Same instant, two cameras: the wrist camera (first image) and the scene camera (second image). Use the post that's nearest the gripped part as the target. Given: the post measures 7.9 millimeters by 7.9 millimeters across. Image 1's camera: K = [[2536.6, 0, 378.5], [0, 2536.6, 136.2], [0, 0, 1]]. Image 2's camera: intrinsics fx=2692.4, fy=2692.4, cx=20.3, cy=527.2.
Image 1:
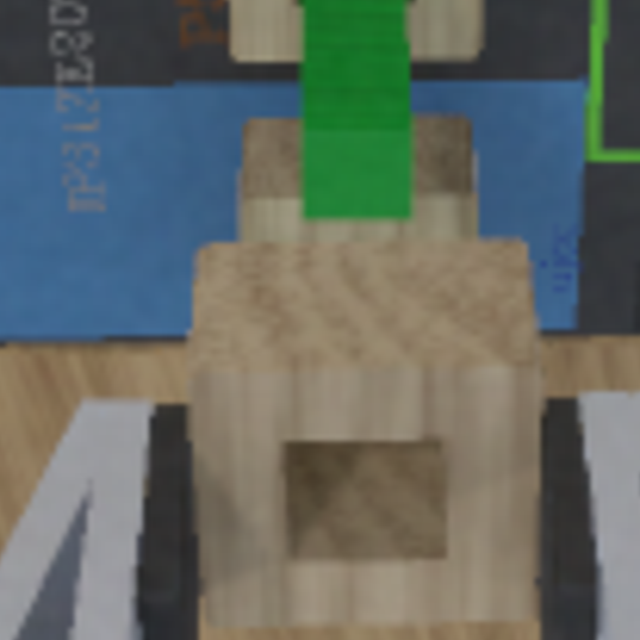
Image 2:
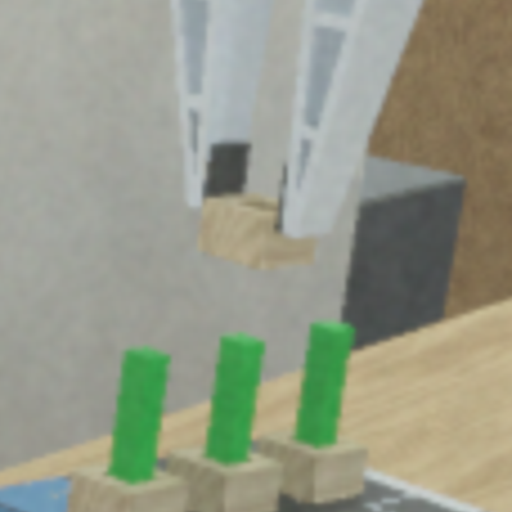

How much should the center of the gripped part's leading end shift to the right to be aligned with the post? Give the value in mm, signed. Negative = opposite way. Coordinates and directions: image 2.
0.0
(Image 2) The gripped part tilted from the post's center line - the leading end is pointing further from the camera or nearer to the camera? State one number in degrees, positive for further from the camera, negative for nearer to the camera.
0
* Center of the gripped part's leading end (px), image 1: [364, 366]
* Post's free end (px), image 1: [356, 175]
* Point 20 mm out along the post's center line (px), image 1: [359, 356]
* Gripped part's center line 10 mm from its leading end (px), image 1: [366, 471]
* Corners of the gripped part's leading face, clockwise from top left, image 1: [195, 241], [528, 234], [520, 482], [210, 488]
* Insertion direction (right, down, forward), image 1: [-0.01, -0.57, 0.82]
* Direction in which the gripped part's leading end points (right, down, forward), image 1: [-0.02, -0.57, 0.82]
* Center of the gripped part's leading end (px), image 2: [255, 256]
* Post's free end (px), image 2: [243, 338]
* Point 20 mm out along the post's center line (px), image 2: [254, 258]
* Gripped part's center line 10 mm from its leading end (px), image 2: [261, 216]
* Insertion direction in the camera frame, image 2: [-0.11, 0.94, 0.31]
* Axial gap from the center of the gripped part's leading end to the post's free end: 20.5 mm
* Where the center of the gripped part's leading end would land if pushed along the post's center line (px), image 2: [243, 338]
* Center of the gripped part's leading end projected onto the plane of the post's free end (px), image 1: [361, 179]
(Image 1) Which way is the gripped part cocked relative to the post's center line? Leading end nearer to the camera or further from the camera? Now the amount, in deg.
0 degrees
